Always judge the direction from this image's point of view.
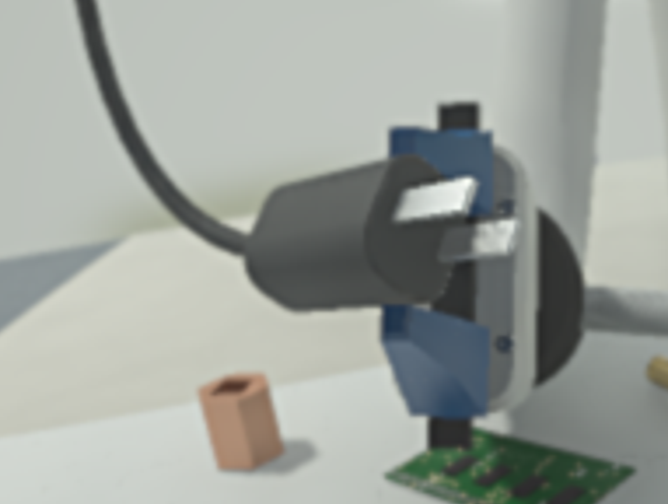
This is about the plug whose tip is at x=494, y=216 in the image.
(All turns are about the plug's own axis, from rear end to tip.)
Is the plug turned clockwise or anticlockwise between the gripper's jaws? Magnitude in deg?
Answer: 23° clockwise
